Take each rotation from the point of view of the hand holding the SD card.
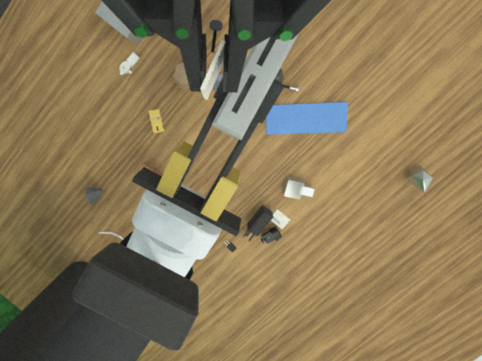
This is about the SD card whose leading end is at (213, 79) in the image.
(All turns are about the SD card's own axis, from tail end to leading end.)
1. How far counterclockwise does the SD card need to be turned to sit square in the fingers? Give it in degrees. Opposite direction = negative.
22

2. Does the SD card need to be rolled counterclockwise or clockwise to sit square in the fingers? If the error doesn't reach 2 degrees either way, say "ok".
counterclockwise
